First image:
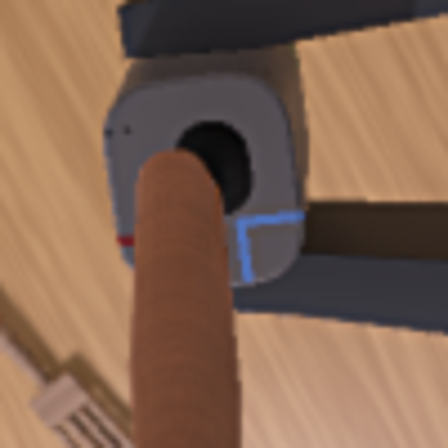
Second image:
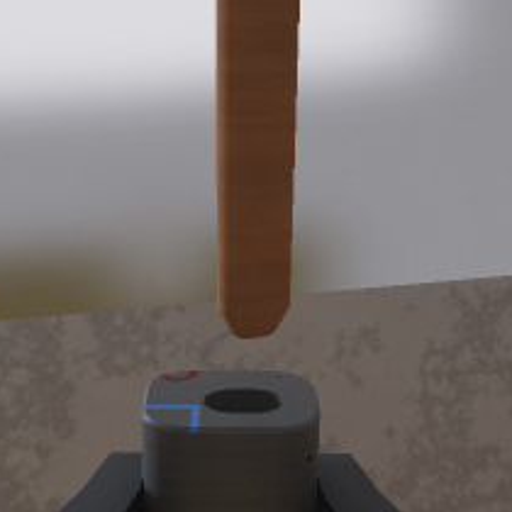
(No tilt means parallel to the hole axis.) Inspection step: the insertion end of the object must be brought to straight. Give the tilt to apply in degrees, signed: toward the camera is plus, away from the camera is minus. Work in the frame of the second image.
5°
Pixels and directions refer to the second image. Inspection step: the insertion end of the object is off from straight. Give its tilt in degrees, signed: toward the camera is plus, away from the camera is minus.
-5°
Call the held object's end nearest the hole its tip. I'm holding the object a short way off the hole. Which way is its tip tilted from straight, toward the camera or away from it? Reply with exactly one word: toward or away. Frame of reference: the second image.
away
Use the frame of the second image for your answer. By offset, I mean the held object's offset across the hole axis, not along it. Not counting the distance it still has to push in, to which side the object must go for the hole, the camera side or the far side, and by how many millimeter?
To the camera side, 3 mm.
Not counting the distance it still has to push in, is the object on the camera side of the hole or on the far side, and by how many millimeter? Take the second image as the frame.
On the far side, 3 mm.
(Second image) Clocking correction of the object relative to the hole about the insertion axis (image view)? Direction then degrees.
CW 23 deg
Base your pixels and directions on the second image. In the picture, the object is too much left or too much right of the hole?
Too much right
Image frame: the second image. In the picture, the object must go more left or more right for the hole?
More left
